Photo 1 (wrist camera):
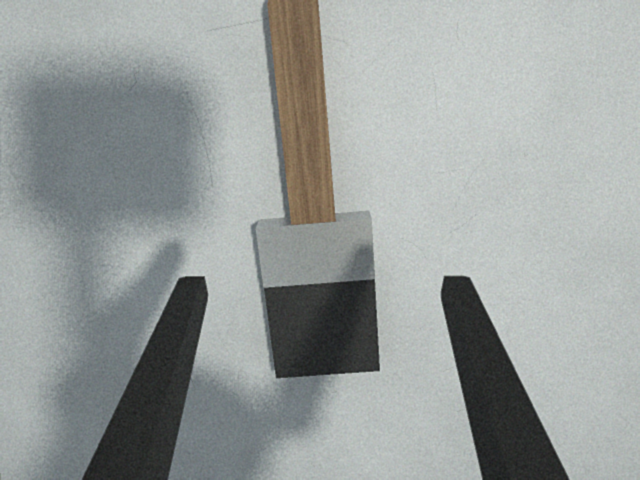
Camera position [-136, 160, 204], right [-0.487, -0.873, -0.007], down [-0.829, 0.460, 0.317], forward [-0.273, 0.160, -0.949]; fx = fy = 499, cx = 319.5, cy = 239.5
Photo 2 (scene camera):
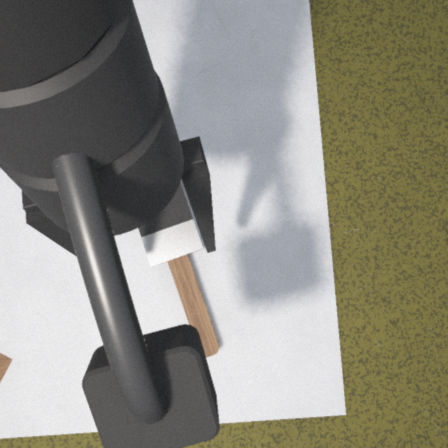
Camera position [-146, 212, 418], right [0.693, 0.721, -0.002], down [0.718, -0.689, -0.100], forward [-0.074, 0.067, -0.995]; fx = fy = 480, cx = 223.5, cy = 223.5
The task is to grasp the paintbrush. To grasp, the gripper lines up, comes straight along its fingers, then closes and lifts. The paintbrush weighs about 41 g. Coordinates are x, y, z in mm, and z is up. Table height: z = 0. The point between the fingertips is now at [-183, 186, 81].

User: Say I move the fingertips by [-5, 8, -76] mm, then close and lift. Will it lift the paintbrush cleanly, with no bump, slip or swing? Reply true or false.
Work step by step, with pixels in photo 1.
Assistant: Open fingertips: [236, 230] and [387, 229]
Their height above the table: 6 mm
Way in: clear.
The fingers overlap it by 9 mm from their tips.
Width at the pads: 47 mm
Once gripped, the pads press on it head-on.
Weight: about 41 g
Center of mass: [315, 233]
The pads can hold that.
Answer: true
